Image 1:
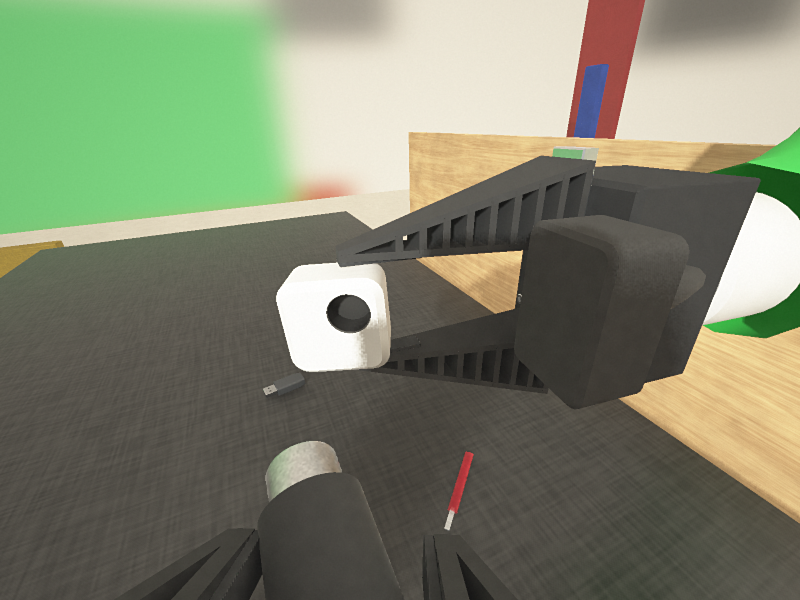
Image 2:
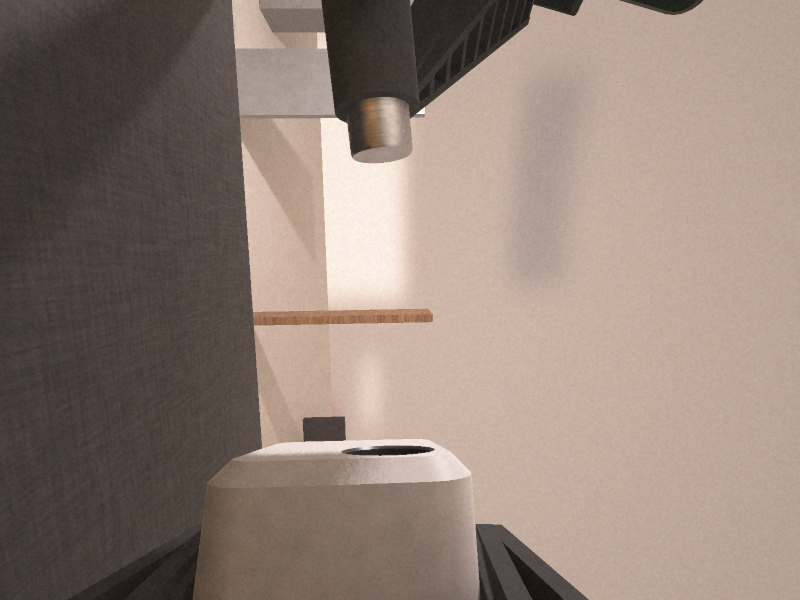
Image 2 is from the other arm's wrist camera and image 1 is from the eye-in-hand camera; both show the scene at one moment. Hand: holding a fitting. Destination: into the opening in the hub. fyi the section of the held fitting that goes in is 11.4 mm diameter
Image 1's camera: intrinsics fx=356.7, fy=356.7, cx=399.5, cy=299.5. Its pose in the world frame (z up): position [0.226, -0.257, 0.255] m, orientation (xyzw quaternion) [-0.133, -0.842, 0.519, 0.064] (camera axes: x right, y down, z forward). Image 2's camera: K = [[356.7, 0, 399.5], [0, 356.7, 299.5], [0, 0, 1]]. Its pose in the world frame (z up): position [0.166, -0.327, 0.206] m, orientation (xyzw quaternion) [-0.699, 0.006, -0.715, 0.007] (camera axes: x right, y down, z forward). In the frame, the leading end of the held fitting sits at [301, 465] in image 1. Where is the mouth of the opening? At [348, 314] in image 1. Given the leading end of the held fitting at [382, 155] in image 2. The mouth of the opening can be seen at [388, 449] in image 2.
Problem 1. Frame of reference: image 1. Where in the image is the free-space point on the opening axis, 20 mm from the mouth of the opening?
[337, 355]
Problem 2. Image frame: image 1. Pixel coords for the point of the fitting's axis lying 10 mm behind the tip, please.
[316, 523]
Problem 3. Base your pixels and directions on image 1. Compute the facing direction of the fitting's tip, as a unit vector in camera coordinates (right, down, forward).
[-0.42, -0.48, 0.77]
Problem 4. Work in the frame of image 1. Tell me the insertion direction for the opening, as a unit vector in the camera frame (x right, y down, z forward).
[0.00, -0.45, 0.89]
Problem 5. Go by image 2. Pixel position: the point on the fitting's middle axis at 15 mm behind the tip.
[372, 67]
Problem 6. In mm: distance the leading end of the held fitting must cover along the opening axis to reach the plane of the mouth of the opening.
49.8 mm
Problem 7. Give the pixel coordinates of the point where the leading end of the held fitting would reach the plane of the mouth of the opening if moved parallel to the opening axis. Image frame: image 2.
[383, 449]
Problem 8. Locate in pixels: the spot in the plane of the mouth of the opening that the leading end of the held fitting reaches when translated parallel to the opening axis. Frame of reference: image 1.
[344, 316]
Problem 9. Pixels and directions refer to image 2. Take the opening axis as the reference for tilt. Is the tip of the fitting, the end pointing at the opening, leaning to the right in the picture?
Yes
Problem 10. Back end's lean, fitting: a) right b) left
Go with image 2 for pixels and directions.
b
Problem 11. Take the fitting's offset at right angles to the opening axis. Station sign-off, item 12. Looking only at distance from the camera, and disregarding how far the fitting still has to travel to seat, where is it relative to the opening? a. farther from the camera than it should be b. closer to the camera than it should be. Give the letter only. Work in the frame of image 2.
a
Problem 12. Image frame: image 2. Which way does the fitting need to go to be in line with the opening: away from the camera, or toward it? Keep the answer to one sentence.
It needs to go toward the camera.
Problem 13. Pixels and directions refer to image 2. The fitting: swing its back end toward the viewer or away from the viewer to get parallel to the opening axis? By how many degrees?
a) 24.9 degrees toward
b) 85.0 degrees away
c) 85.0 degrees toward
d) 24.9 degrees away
d
